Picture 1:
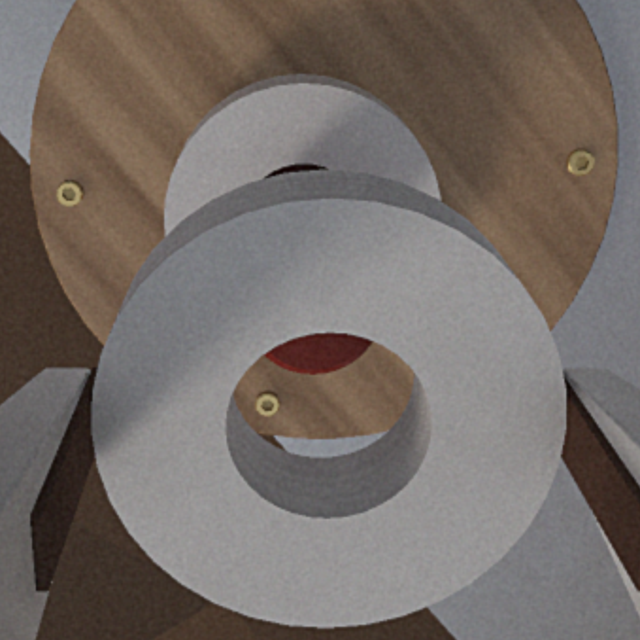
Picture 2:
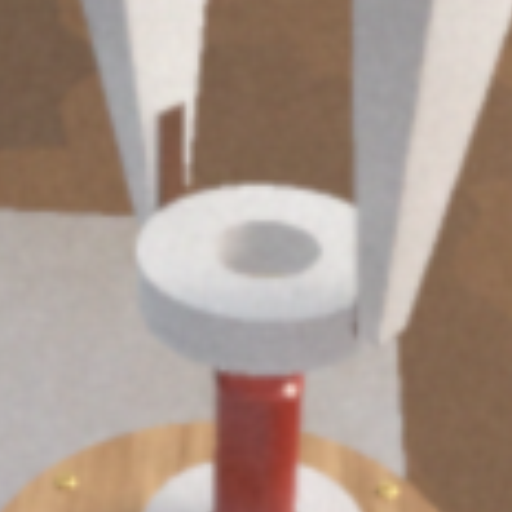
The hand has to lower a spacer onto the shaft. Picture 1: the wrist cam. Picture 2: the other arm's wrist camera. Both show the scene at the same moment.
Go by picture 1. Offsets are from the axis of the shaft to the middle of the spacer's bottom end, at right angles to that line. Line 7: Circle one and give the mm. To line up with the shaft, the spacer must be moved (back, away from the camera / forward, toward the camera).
Forward, toward the camera, 1 mm

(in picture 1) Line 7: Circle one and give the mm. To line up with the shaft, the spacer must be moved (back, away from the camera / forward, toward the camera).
Forward, toward the camera, 1 mm

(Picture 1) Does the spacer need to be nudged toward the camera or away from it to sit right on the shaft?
Toward it
